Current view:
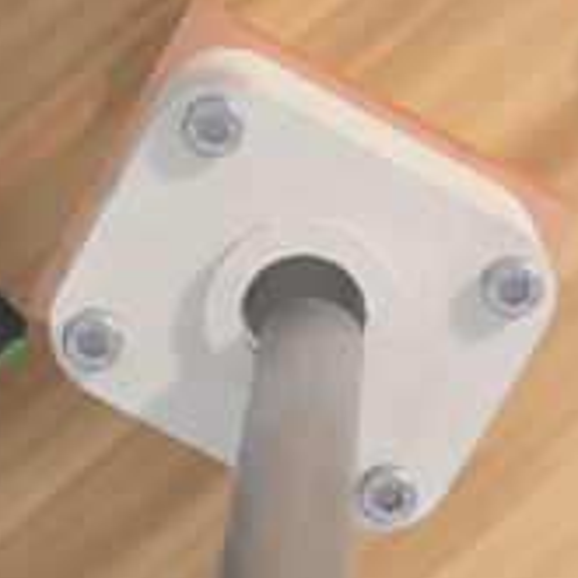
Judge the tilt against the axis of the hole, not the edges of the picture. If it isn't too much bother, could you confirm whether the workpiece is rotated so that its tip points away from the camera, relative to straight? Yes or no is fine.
No

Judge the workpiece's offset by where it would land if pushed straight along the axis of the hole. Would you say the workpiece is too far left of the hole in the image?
No

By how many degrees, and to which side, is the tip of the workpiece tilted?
4° to the right

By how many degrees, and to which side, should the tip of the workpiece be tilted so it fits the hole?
4° to the left

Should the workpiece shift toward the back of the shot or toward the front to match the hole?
Toward the front

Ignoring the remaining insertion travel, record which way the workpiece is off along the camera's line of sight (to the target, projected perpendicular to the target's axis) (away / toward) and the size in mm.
Away, 3.2 mm
